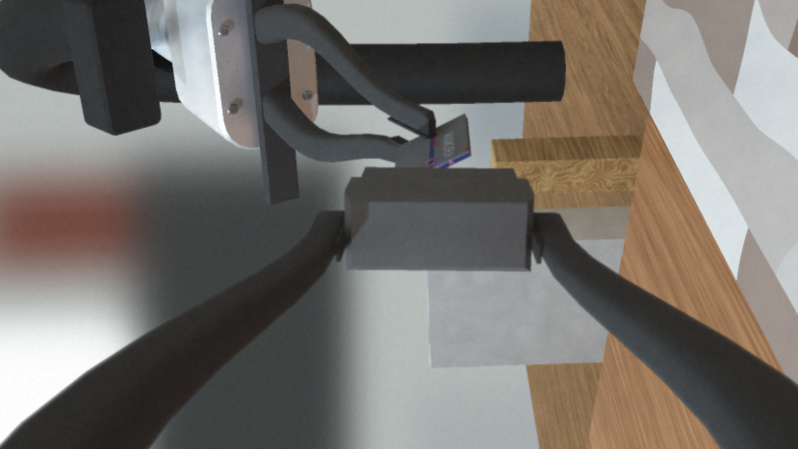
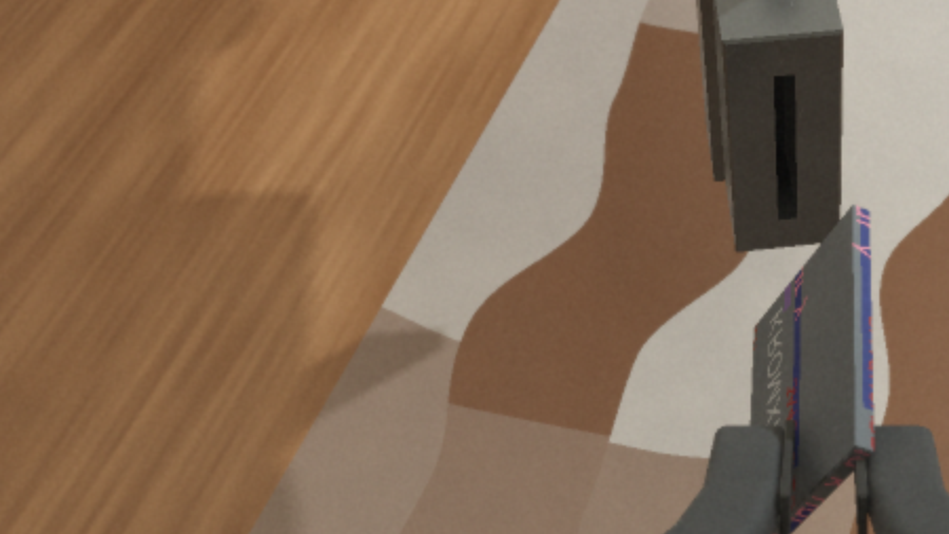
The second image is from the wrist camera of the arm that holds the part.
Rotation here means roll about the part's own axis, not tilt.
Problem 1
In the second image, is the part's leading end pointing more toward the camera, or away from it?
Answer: away

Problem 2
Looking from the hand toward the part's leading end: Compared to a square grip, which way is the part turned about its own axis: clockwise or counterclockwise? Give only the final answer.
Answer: clockwise
